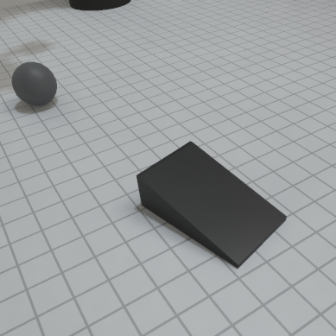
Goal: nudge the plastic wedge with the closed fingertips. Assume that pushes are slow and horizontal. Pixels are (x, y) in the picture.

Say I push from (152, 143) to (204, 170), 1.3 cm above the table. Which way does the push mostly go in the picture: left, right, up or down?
right

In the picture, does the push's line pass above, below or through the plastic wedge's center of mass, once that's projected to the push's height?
Above it

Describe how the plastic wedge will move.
It slides, and turns clockwise by about 20° (seen from above).
